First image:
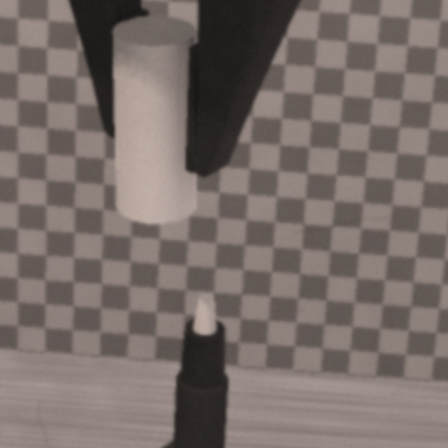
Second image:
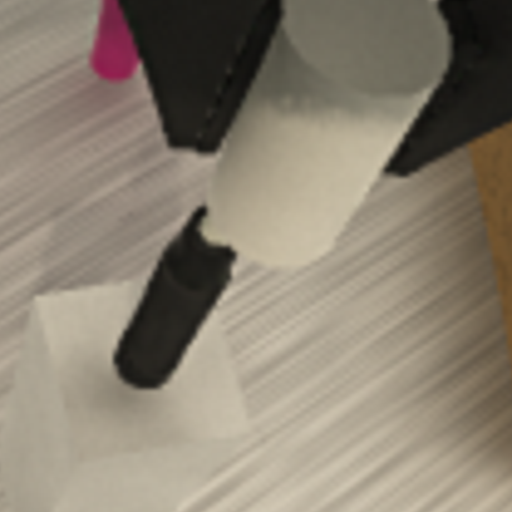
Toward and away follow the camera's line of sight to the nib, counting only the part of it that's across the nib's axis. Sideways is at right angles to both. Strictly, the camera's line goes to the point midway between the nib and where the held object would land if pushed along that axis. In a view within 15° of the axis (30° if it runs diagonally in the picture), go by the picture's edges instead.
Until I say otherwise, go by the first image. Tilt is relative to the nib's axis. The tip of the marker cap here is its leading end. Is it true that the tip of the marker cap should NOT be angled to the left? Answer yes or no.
no
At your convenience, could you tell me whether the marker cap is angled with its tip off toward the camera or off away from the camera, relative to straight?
Toward
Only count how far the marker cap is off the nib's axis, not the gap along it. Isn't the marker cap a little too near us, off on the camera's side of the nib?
Yes
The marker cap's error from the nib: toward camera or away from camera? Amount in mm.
Toward camera, 7.2 mm.
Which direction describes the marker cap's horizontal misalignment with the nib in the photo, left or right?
Left
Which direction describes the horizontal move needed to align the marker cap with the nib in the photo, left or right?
Right
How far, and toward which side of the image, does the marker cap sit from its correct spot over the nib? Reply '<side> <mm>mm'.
left 8.6mm
